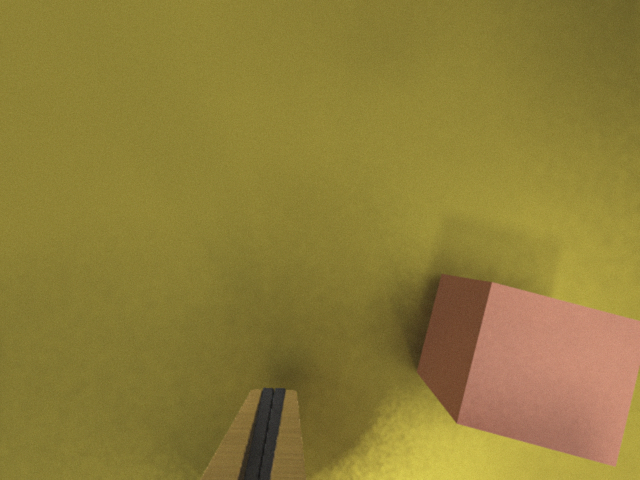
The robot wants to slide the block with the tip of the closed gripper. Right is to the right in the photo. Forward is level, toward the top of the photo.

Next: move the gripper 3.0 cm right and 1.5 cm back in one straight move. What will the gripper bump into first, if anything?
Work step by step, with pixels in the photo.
Path of the gripper's tip: [274, 402] to [419, 476]
Height above the table: 1.4 cm to 1.4 cm
Nothing is in the way.
Answer: Nothing
